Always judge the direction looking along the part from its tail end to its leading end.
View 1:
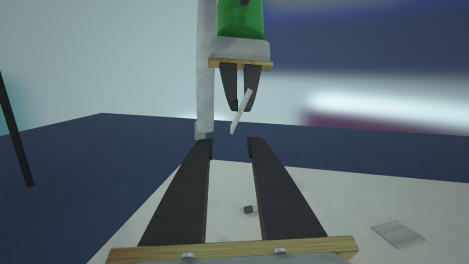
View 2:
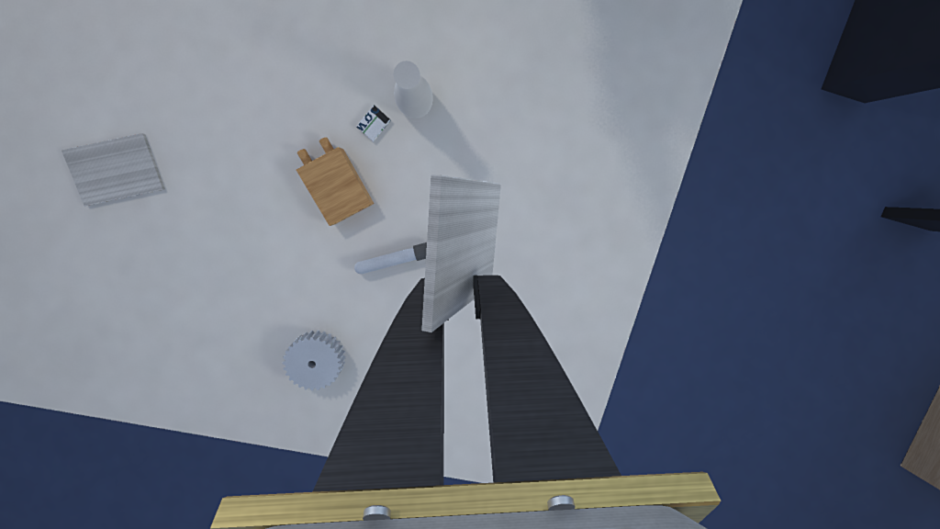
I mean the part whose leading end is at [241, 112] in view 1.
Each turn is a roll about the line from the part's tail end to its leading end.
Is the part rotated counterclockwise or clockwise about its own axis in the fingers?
Counterclockwise
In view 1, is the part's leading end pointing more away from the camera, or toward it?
Toward
